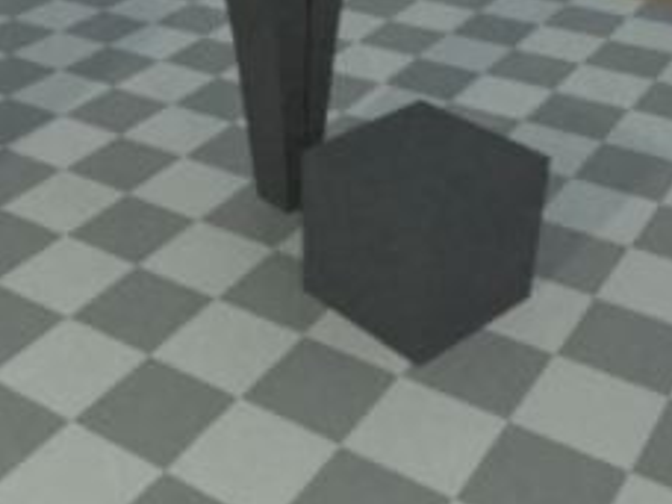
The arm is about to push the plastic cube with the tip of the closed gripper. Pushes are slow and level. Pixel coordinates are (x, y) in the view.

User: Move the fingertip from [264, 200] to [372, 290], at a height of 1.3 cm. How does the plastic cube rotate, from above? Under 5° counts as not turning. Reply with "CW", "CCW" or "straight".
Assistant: CCW
